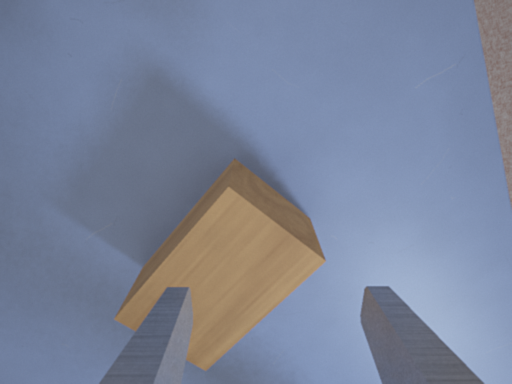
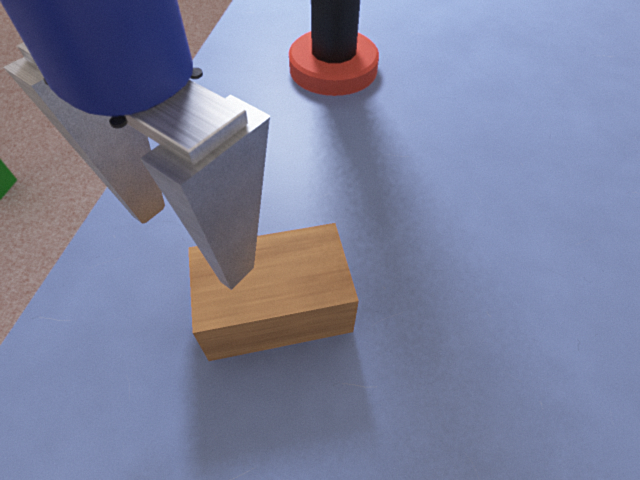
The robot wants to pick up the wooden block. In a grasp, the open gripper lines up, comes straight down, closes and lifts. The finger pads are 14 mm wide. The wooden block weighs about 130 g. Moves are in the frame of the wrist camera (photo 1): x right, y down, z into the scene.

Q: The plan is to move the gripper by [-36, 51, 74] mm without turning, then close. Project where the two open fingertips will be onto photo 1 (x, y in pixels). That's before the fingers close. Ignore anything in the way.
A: [156, 345] and [255, 344]

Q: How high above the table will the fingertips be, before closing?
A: 30 mm

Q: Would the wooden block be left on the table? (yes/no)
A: yes
